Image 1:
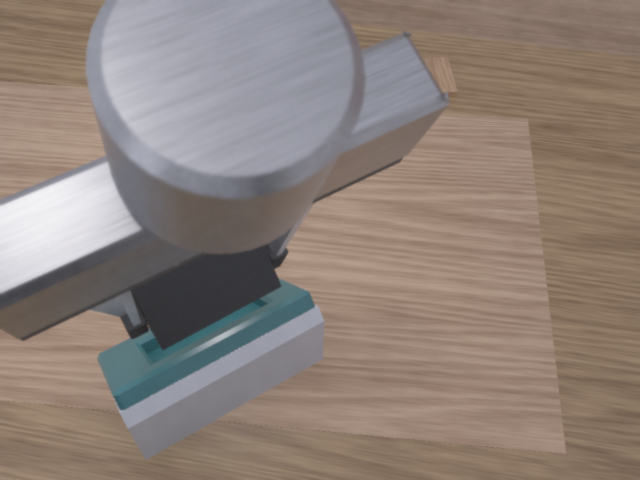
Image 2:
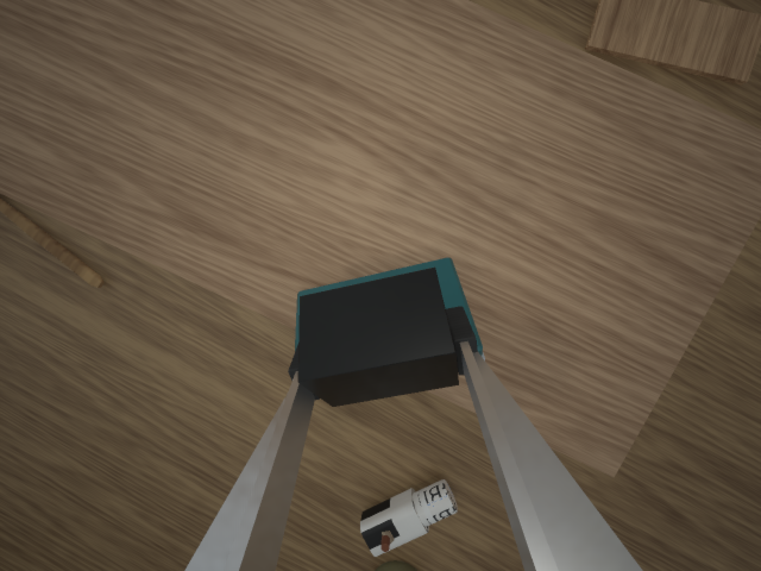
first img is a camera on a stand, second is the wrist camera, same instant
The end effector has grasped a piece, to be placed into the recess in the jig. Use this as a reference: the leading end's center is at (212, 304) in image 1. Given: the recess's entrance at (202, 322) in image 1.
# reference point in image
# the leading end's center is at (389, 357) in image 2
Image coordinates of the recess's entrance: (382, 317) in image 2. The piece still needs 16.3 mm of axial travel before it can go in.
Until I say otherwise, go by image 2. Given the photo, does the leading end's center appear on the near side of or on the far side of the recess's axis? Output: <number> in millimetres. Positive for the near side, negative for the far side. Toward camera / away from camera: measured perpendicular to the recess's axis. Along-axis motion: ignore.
+35.6
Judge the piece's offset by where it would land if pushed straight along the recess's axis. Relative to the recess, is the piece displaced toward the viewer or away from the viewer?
Toward the viewer
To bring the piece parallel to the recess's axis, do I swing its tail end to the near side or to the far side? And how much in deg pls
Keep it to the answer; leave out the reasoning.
Far side, 6.3°
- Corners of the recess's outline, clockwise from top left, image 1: (138, 341), (244, 287), (269, 301), (153, 362)
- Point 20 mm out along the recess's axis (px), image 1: (186, 287)
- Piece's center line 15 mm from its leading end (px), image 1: (199, 277)
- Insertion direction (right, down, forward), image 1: [0.36, 0.90, 0.25]
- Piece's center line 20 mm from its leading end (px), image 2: (380, 341)
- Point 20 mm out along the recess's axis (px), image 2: (375, 296)
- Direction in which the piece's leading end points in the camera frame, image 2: [0.21, 0.51, 0.83]
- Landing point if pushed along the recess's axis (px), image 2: (395, 372)
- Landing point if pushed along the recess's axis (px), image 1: (226, 335)
